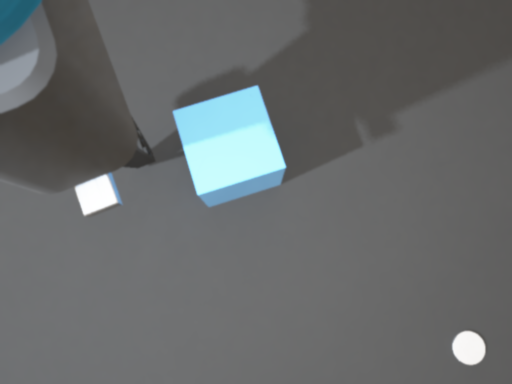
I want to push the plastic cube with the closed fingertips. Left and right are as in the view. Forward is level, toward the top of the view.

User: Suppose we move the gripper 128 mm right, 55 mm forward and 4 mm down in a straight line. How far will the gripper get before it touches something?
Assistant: About 22 mm
